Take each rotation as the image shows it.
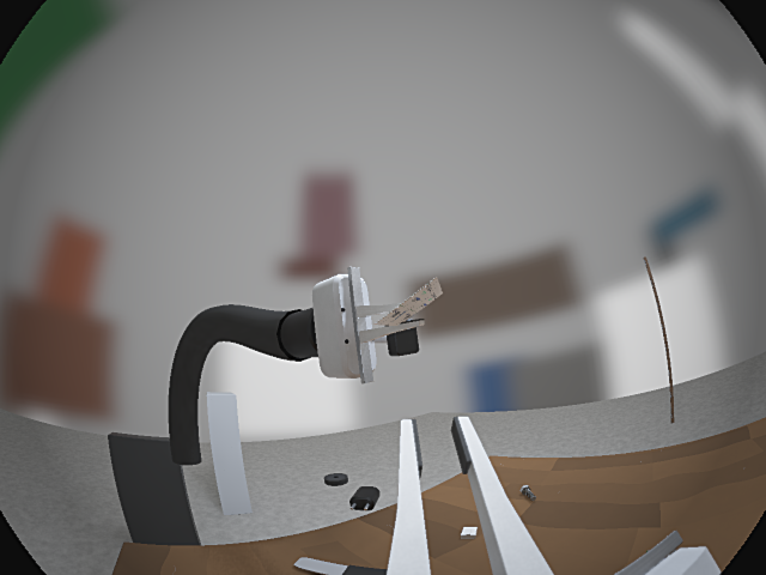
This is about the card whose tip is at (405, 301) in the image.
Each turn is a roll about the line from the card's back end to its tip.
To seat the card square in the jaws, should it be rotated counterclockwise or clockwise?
clockwise
